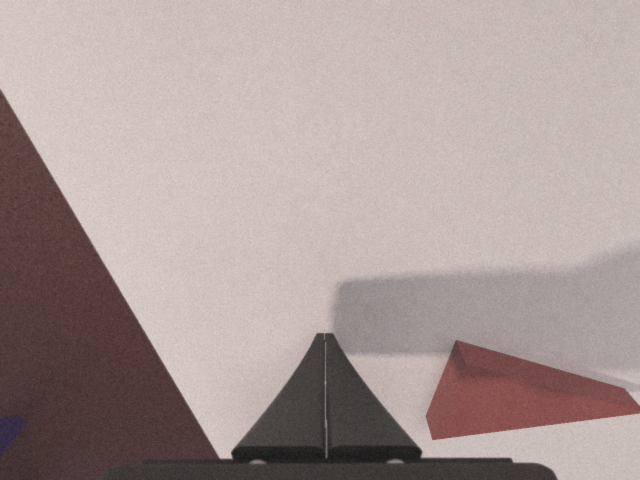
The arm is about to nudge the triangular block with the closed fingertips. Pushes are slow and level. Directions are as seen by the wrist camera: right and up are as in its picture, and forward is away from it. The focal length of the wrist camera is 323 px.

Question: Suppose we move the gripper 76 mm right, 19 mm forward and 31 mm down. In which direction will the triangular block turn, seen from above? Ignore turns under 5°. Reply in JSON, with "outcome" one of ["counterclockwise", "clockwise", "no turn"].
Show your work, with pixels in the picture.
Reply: The push goes from [324, 337] to [485, 391].
In the picture, it goes mostly right.
The center of mass is at [507, 395].
The push's line passes through the center of mass.
Pushing right, through the center of mass, slides it with almost no turn.
Answer: {"outcome": "no turn"}
